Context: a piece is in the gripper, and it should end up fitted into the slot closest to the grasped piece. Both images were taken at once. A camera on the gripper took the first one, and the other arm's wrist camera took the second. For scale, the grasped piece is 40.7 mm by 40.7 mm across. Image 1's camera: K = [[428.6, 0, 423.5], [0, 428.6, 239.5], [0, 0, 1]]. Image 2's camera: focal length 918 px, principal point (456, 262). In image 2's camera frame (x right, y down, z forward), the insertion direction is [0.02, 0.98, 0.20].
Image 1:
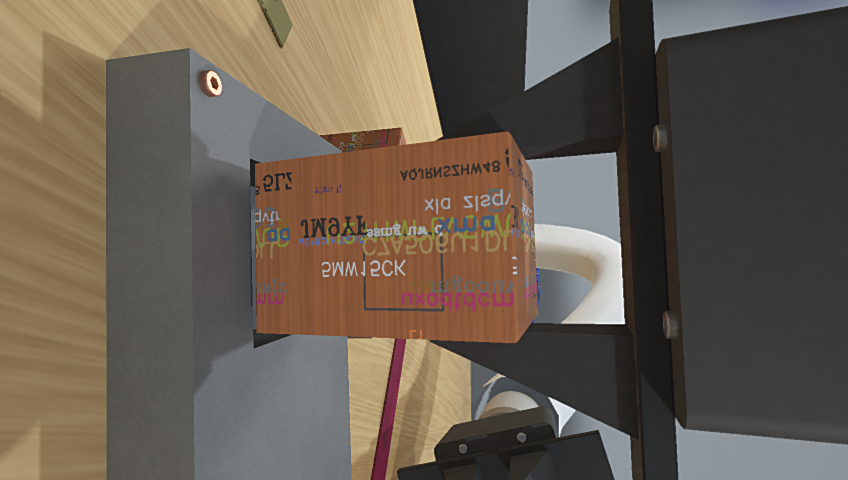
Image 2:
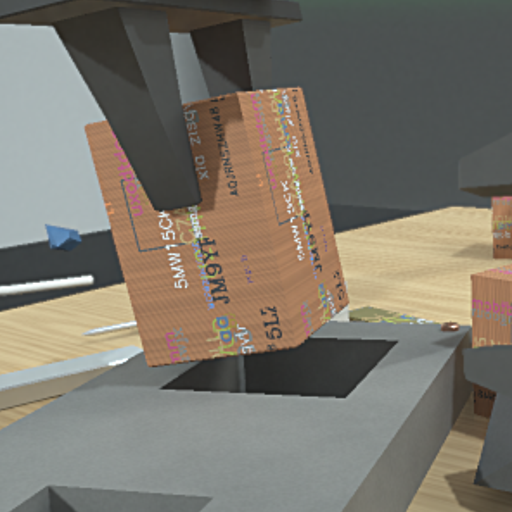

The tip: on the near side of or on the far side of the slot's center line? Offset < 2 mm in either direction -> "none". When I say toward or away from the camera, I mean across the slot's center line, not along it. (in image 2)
far side
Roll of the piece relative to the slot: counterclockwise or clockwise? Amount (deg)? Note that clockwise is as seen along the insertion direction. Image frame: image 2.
0 degrees
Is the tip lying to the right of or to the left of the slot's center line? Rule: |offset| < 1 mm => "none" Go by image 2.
left
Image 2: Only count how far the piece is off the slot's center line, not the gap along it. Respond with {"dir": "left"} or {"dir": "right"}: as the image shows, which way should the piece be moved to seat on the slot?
{"dir": "right"}
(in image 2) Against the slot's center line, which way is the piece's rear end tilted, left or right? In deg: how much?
9 degrees left
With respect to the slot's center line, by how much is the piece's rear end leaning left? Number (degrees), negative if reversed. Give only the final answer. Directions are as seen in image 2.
9
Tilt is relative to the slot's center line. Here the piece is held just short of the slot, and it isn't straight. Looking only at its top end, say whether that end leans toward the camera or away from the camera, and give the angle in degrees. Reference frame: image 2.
Away from the camera, 3°
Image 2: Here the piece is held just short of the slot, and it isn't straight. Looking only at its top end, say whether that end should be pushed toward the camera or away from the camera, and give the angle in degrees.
Toward the camera, 3°
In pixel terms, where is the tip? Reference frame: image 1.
(305, 249)
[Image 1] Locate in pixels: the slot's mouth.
(296, 253)
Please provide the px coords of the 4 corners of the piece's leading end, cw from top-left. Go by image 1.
(255, 166), (340, 190), (342, 310), (256, 330)
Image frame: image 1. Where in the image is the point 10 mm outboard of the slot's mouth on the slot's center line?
(326, 252)
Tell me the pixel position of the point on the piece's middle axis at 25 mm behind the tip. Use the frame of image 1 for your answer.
(384, 245)
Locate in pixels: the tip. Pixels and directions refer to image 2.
(255, 334)
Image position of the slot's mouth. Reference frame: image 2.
(287, 363)
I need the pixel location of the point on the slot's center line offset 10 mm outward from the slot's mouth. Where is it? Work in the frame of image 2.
(285, 326)
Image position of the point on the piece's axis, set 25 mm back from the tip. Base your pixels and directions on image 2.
(233, 244)
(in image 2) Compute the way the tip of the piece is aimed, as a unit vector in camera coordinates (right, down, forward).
[0.19, 0.97, 0.18]
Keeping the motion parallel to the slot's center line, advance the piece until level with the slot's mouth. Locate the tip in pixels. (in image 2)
(257, 360)
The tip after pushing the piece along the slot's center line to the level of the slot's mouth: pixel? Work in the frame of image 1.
(281, 250)
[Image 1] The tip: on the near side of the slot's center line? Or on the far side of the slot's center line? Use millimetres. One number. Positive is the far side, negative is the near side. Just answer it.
-9.1
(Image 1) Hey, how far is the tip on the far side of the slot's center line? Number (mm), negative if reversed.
-9.1
